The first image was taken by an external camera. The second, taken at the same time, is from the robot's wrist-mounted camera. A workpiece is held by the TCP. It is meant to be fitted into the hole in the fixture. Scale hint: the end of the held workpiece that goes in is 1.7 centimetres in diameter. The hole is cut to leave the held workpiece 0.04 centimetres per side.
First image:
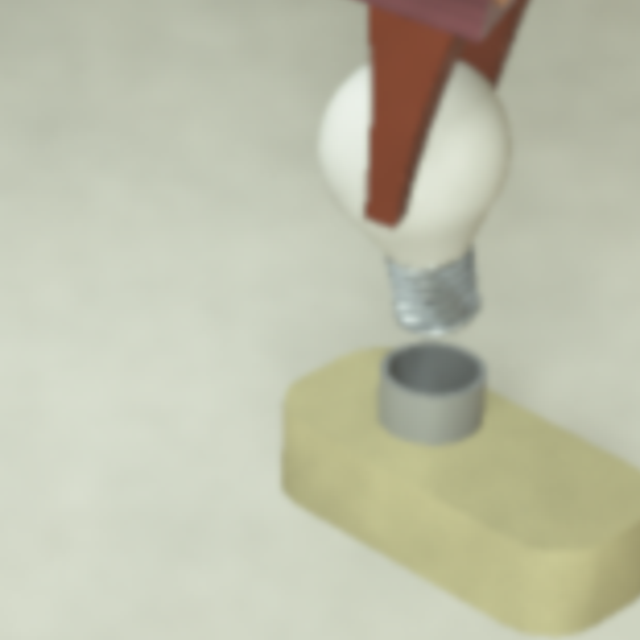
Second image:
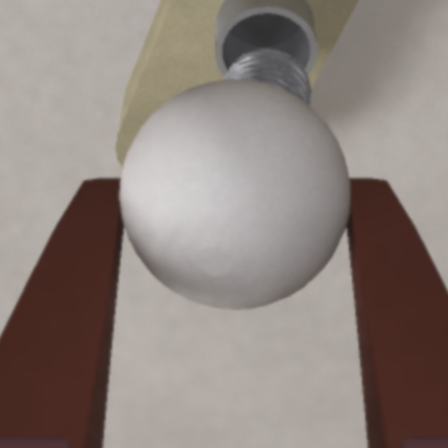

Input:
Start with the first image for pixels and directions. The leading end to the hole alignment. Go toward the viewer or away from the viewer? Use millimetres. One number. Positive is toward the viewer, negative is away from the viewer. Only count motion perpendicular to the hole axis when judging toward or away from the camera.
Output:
0
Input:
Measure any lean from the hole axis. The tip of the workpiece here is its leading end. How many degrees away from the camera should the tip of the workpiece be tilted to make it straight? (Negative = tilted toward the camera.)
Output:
-7°
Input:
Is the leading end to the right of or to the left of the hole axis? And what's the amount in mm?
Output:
0 mm
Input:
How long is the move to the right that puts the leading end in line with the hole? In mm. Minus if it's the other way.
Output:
0
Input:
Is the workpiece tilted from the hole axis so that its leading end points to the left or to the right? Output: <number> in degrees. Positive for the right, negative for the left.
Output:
10
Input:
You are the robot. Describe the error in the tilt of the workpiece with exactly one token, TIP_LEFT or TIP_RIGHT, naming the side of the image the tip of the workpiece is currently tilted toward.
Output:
TIP_RIGHT
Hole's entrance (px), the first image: (433, 369)
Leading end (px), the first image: (437, 312)
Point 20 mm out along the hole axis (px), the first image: (440, 279)
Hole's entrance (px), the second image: (266, 52)
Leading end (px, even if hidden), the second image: (268, 86)
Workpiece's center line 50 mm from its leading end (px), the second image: (221, 237)
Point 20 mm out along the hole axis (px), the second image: (269, 107)
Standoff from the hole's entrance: 13 mm
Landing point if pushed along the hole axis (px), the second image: (266, 52)
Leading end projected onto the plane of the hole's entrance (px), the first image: (433, 369)
